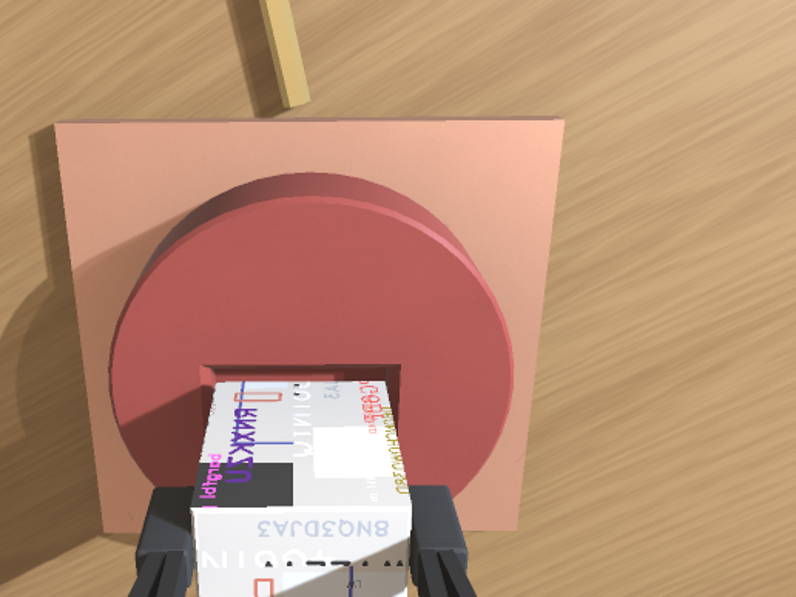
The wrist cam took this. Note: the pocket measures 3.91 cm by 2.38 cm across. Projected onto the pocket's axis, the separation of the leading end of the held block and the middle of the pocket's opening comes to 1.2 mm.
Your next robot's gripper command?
It's lined up and straight, so slide it straight in.
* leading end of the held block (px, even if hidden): (300, 421)
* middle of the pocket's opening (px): (300, 420)
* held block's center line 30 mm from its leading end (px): (301, 519)
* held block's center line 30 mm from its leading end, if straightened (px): (301, 519)
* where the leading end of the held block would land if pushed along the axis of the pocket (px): (300, 418)
